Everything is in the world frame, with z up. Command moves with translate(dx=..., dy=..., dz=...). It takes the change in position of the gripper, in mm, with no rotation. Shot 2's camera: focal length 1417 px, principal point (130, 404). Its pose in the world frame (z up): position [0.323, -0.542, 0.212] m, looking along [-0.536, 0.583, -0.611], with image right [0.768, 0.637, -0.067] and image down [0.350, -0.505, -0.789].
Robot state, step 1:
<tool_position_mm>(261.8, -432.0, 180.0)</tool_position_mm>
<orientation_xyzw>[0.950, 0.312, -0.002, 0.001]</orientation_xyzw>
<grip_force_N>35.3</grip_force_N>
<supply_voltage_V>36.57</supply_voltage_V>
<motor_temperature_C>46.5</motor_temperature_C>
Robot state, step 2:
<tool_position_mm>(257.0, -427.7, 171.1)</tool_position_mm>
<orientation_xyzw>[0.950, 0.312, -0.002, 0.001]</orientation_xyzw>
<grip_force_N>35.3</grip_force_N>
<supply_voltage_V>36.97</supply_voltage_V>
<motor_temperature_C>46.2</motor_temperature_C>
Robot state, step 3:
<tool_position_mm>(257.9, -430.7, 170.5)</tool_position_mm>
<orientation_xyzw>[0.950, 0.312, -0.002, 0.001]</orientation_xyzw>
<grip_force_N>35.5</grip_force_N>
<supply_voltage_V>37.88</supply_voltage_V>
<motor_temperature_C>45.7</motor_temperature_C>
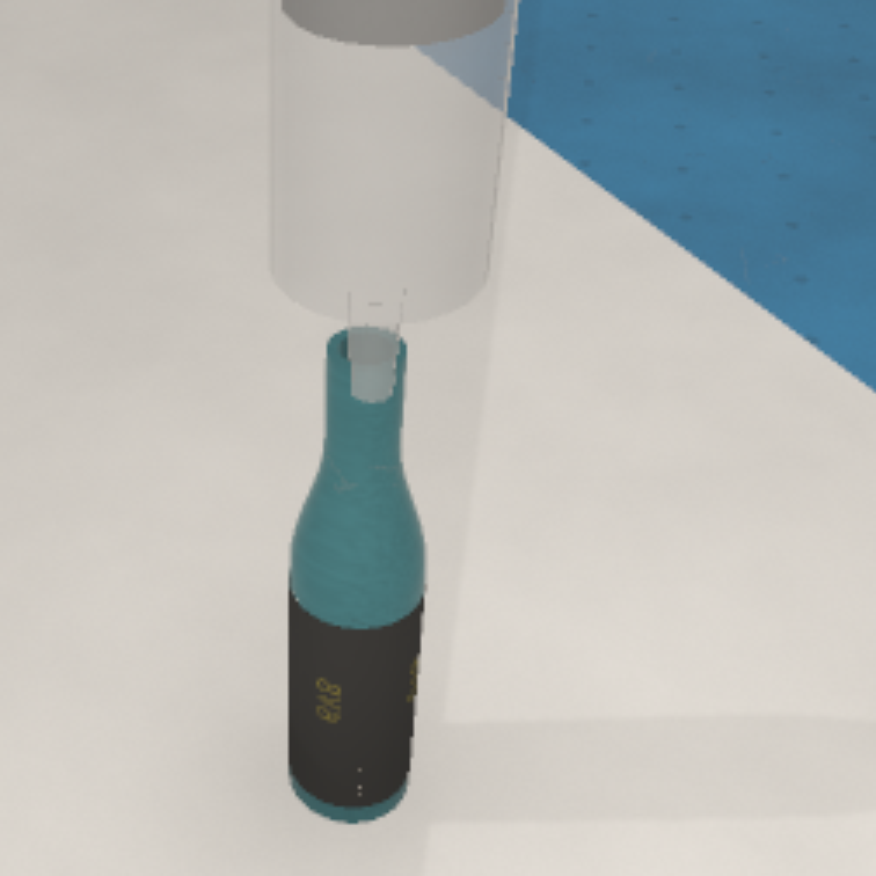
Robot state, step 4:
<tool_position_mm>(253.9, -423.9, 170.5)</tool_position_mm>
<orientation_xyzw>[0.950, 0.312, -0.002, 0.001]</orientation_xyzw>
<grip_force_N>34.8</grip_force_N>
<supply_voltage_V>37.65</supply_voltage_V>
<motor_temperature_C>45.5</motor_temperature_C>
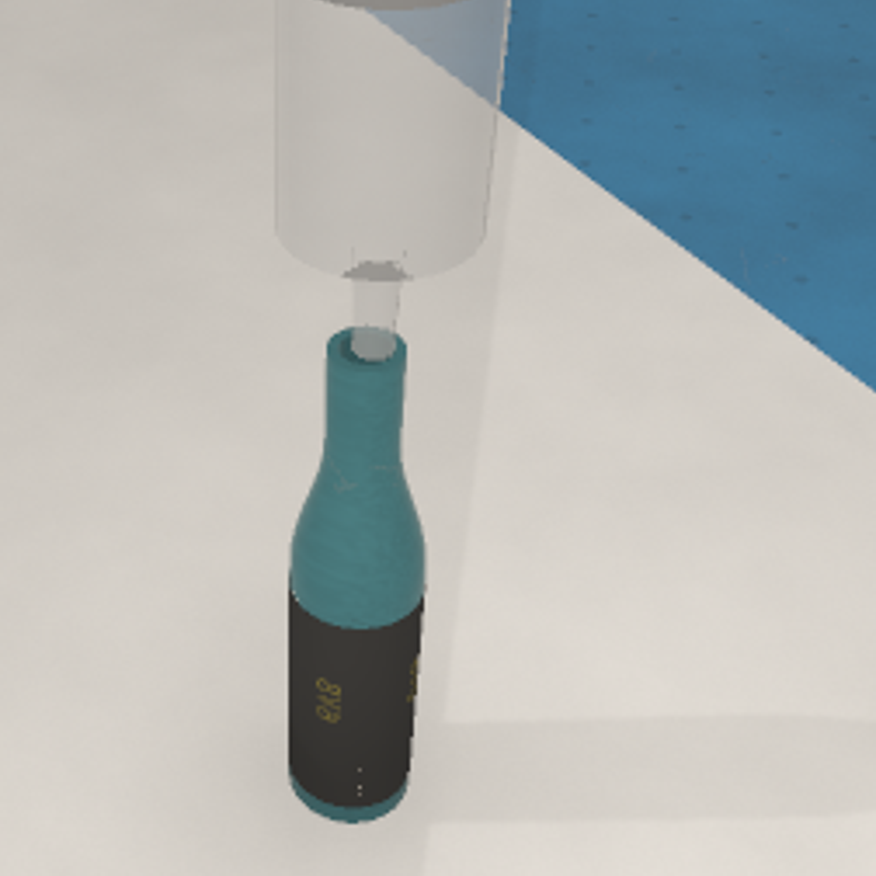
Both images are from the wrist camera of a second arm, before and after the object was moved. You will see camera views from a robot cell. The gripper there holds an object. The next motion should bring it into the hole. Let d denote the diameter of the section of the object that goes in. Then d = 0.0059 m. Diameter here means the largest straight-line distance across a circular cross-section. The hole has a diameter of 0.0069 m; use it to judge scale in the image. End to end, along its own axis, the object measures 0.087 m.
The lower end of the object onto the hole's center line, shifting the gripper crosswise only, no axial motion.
translate(dx=-5.3, dy=7.4, dz=0.0)

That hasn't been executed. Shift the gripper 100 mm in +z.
translate(dx=0.0, dy=0.0, dz=100.0)

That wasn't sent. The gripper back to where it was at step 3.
translate(dx=4.0, dy=-6.8, dz=0.0)
